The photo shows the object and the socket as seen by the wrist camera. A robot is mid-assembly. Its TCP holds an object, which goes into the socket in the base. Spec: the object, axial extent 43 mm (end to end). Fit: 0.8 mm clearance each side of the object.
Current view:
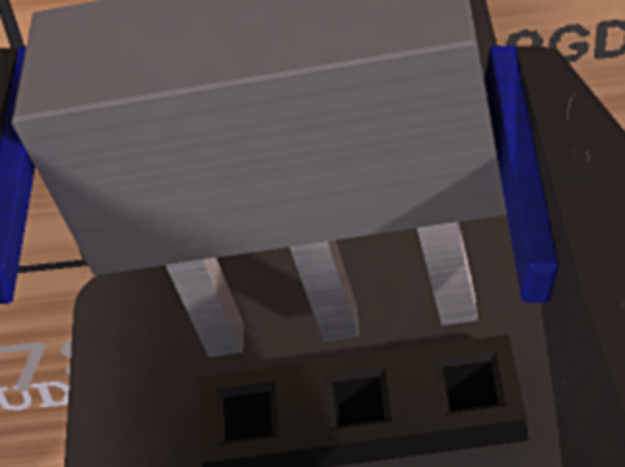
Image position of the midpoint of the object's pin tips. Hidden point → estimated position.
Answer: (340, 323)
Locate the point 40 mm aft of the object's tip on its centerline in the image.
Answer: (246, 48)
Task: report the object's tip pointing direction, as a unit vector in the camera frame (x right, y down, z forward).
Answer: [0.23, 0.72, 0.66]
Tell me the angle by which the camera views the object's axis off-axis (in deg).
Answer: 35.6°
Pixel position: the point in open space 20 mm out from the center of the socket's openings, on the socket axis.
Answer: (332, 291)
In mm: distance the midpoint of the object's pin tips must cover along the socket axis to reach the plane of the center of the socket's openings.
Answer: 11.2 mm
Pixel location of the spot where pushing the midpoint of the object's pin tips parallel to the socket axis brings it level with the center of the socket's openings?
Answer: (354, 380)
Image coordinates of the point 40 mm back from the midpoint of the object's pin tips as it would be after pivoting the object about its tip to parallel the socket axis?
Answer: (276, 55)
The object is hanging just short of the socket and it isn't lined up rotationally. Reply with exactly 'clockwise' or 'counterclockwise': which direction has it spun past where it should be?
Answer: clockwise
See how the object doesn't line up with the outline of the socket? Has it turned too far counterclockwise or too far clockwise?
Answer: clockwise
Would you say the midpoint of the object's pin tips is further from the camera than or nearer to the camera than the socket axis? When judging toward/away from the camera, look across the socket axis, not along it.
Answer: Further
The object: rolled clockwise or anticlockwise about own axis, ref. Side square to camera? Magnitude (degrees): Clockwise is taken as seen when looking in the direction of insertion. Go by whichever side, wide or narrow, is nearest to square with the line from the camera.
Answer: Clockwise, 13.5°
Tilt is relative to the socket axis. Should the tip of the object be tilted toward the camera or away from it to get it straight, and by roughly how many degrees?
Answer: Away from the camera, 2.4°
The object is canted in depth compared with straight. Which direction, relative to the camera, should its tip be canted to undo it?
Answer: Away from the camera
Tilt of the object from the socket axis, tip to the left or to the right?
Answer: Right
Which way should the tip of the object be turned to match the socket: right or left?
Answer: Left
